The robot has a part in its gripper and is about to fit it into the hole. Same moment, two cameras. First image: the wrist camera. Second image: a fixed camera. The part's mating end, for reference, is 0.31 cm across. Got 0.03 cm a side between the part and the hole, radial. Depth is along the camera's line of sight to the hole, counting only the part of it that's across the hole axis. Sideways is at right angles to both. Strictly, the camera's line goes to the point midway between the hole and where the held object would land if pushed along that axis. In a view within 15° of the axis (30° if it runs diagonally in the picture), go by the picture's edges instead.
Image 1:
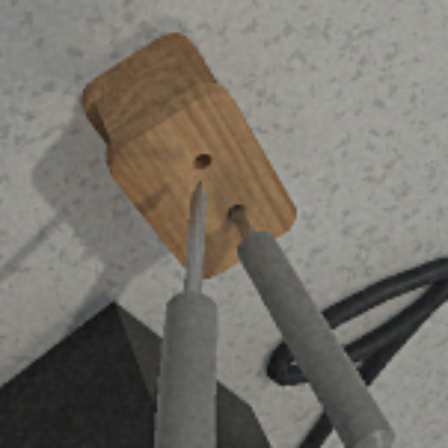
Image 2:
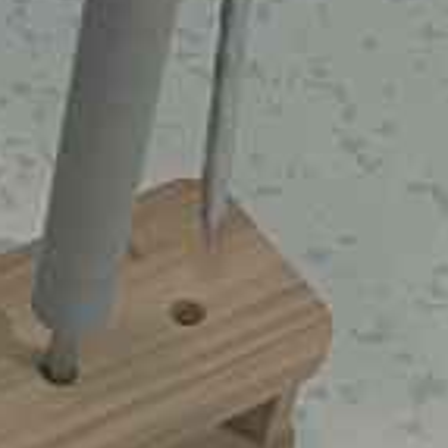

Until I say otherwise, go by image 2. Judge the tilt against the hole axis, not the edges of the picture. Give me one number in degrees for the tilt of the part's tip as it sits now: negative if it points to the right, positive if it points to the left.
-6.8°
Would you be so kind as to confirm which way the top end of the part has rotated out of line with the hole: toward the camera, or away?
Away
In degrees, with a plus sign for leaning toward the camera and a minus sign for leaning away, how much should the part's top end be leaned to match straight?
+20.1°
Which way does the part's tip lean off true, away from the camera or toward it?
Toward
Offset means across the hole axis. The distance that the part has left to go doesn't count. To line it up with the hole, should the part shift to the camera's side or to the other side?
the camera's side
